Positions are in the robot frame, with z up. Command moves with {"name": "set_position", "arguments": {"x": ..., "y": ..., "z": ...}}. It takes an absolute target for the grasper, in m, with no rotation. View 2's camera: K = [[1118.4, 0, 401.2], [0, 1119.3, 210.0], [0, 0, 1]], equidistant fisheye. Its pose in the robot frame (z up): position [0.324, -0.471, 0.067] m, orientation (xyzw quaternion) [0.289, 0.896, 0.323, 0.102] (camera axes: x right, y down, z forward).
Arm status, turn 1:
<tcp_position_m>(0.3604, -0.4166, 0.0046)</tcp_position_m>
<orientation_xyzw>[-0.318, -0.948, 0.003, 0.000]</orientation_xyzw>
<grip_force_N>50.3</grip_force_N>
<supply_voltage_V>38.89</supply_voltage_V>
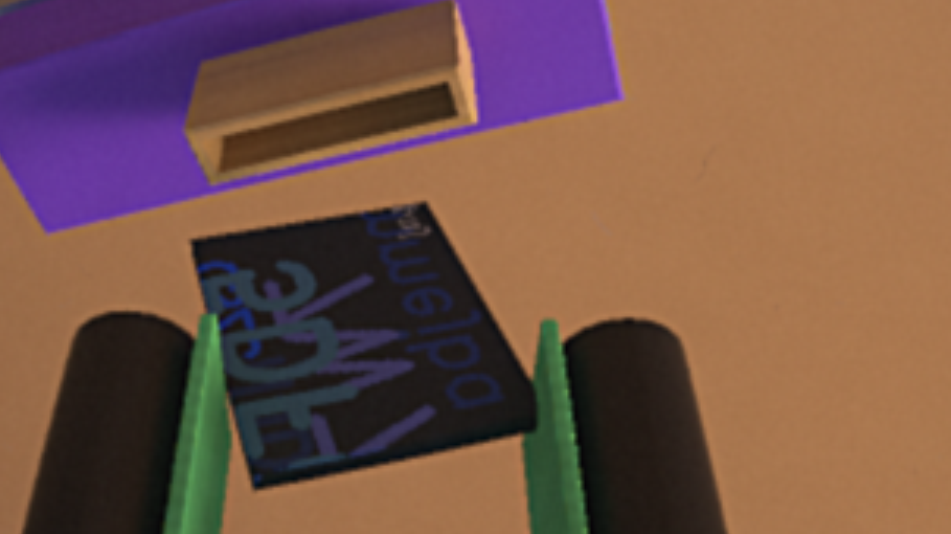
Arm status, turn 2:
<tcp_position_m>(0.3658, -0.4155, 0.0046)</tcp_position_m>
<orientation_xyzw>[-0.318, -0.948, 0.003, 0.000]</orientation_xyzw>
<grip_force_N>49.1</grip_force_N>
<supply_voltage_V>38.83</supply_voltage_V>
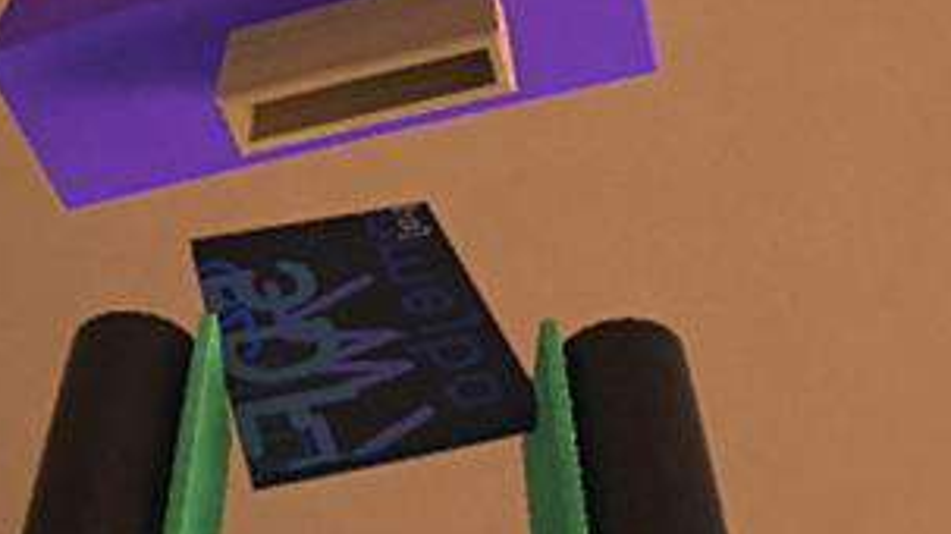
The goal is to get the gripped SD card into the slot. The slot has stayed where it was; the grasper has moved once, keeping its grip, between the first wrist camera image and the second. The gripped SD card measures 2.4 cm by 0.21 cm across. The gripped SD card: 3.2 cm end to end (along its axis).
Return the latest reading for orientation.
[-0.318, -0.948, 0.003, 0.000]
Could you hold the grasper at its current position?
{"name": "set_position", "arguments": {"x": 0.3658, "y": -0.4155, "z": 0.0046}}
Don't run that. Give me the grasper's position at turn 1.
(0.3604, -0.4166, 0.0046)
